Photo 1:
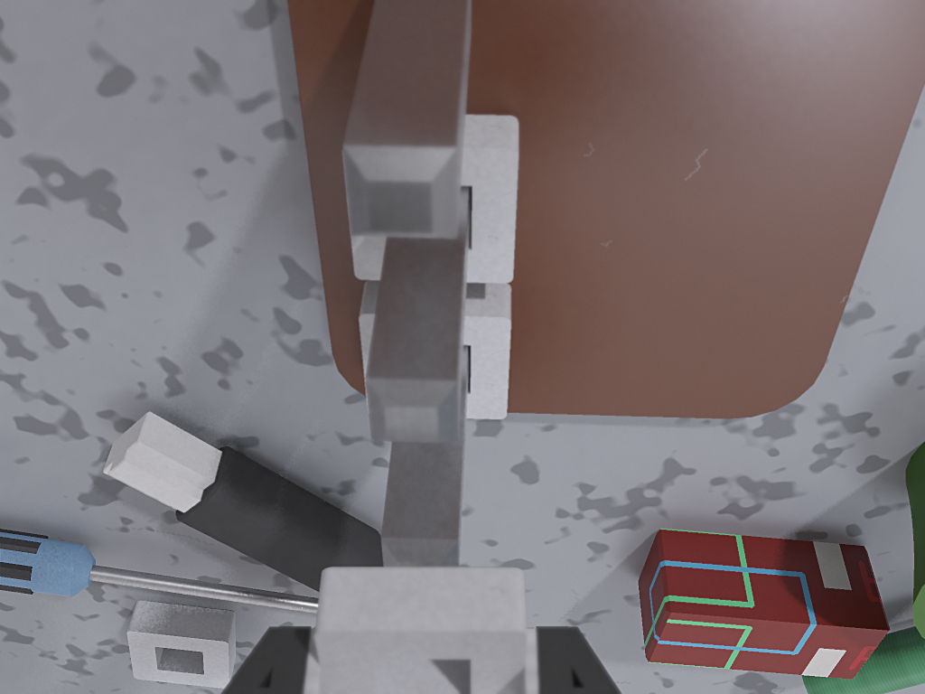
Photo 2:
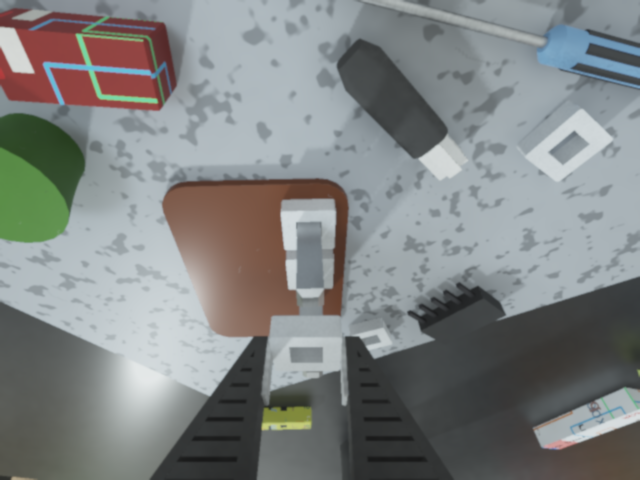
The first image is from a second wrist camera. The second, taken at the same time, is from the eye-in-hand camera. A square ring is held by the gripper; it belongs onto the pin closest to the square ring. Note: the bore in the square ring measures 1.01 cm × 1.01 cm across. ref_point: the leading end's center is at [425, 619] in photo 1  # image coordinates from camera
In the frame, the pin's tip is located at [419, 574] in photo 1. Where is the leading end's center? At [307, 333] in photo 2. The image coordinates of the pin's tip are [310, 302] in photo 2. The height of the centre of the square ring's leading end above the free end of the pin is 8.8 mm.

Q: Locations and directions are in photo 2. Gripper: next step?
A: Tilt the square ring's back end 2° right, pivoting on its leading end. Shift the square ring 1.3 mm right and 4.8 mm closer to the camera. Then push it straight on.

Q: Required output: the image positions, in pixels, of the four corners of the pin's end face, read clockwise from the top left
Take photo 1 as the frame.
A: [396, 561], [441, 562], [441, 587], [398, 585]

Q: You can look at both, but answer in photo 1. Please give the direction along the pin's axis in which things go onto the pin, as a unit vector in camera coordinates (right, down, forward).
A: [0.04, -0.70, 0.72]

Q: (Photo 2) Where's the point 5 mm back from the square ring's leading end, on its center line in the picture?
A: [306, 347]

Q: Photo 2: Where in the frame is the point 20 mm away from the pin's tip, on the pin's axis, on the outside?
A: [311, 358]

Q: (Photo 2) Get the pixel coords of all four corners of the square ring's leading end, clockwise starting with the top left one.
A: [271, 315], [341, 315], [338, 349], [277, 349]

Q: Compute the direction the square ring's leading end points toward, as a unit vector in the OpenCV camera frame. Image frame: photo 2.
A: [0.00, -0.70, 0.72]

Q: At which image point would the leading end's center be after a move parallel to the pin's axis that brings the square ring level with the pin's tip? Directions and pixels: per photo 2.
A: [306, 310]

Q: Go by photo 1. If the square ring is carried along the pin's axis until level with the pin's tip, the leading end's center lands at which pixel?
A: [430, 552]

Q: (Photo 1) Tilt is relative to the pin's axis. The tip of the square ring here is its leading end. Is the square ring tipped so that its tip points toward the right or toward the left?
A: Its tip points toward the left.

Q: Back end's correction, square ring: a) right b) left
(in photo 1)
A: b
